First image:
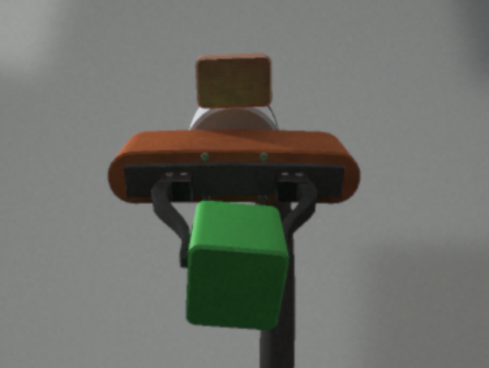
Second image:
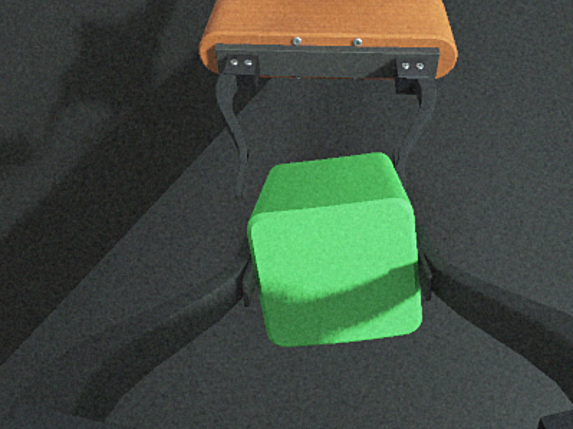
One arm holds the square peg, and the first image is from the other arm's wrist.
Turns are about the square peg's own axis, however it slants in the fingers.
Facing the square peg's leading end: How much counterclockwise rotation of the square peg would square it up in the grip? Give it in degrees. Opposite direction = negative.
+5
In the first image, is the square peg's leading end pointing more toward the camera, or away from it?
Toward
